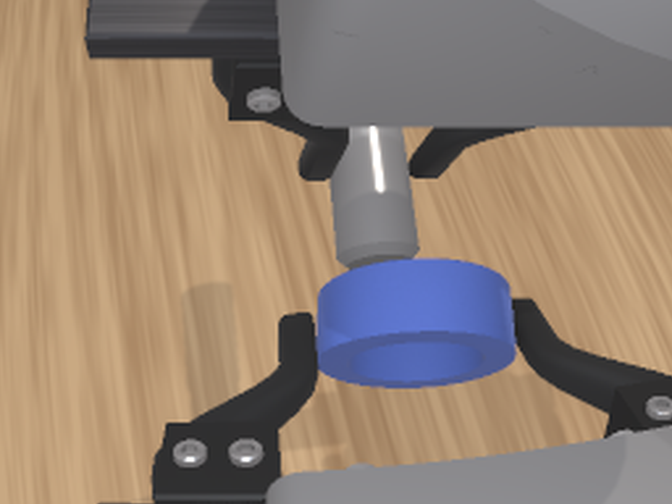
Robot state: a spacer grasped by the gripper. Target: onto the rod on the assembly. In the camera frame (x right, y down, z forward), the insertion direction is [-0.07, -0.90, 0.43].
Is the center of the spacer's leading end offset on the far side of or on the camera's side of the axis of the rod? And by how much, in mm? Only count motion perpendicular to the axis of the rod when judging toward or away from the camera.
1.3 mm to the far side

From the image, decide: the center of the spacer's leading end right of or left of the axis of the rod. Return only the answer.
Right

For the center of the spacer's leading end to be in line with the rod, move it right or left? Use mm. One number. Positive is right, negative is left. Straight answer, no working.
-6.3

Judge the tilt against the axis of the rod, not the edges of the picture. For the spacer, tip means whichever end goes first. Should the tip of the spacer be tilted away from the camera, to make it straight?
No

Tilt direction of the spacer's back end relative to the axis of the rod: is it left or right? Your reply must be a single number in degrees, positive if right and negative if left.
-4

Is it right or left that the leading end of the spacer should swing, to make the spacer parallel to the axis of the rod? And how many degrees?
4 deg left
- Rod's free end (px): (379, 263)
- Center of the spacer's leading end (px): (414, 298)
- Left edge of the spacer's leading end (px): (318, 302)
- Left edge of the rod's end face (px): (347, 267)
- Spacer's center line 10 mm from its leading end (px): (415, 344)
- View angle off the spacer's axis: 68 deg
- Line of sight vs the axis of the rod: 74 deg
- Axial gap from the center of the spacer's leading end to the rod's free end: 7.8 mm
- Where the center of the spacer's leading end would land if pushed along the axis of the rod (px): (409, 261)
